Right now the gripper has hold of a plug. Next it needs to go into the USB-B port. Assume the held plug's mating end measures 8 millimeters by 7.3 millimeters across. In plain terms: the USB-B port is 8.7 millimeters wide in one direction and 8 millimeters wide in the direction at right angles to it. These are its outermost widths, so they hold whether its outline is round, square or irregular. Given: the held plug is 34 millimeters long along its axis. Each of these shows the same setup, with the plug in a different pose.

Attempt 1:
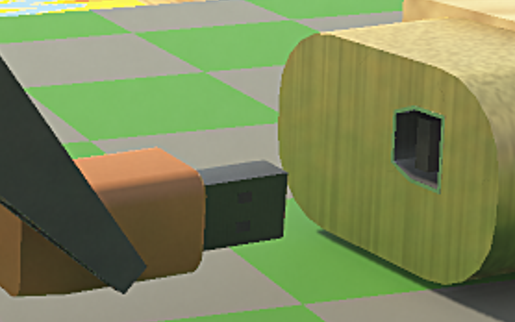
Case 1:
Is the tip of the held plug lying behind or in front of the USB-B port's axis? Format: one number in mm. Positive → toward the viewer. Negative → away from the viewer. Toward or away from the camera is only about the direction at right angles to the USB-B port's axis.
-1.1
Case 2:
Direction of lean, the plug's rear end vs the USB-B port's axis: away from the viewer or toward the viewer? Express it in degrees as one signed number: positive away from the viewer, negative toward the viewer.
0
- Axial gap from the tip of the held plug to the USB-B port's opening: 20.7 mm

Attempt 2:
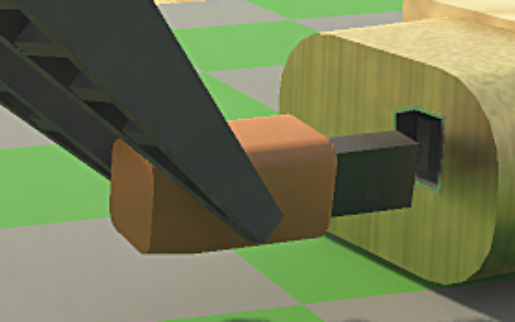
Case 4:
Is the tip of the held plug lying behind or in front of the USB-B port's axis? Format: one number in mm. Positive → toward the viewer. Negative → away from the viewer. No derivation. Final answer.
1.1
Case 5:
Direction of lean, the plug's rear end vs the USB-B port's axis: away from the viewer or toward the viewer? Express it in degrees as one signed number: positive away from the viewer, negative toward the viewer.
4
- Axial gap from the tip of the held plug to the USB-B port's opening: 3.9 mm

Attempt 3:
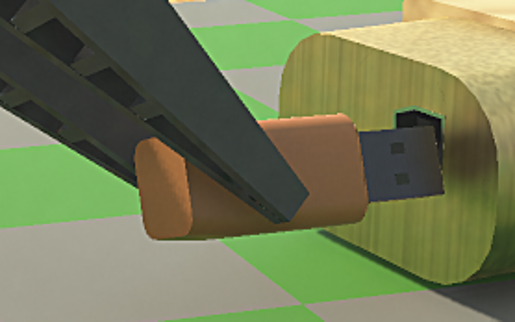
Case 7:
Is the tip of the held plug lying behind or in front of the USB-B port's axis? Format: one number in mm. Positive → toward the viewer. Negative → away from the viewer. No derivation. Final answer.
2.8
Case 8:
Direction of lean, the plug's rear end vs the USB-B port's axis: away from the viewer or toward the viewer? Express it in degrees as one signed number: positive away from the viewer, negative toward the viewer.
-1
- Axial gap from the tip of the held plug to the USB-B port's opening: 2.3 mm

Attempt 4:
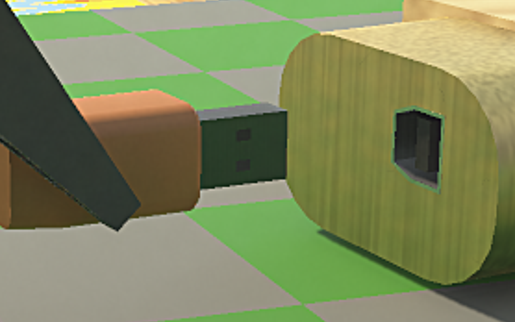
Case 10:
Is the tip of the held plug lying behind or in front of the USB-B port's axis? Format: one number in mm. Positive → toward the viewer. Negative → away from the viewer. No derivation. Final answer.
1.0
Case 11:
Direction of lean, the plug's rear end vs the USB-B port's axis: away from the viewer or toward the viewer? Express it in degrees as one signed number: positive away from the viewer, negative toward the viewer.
4
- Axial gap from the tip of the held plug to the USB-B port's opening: 20.3 mm

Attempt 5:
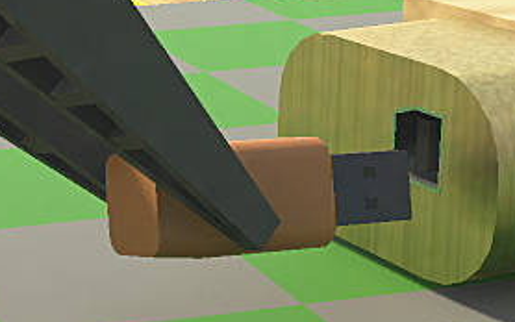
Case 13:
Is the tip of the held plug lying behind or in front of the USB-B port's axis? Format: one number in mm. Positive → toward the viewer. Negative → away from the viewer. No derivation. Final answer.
2.2
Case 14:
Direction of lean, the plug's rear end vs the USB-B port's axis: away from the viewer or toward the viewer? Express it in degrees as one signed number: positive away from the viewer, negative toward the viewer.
-2
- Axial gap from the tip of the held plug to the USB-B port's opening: 6.5 mm

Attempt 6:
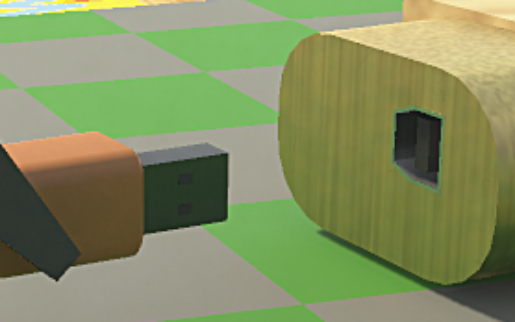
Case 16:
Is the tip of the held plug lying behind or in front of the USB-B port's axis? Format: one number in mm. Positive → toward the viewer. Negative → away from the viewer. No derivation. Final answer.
0.0
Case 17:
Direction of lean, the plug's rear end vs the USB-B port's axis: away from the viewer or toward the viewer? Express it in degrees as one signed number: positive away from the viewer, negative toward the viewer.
0
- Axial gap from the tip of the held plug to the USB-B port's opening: 28.3 mm

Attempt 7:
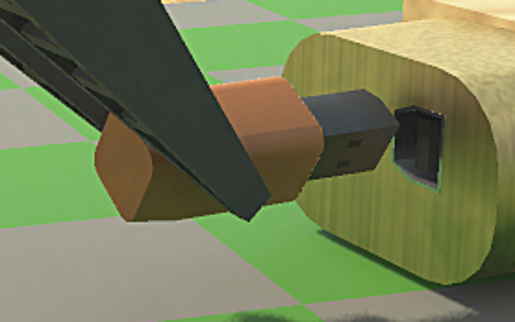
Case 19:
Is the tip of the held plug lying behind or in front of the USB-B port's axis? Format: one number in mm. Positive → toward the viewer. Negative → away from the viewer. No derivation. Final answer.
-3.6
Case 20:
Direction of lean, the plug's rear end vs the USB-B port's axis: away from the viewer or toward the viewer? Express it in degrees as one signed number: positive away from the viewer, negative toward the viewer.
0
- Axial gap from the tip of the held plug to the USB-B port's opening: 3.0 mm

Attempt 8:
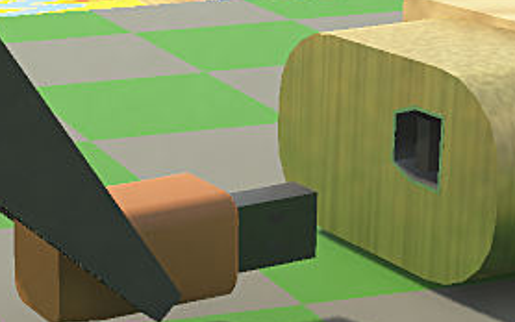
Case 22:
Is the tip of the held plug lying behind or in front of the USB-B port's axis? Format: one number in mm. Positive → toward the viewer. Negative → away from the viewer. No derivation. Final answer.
-2.3
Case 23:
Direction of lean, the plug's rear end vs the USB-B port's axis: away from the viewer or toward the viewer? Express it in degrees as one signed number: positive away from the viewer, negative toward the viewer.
0
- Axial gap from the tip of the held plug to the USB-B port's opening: 16.4 mm
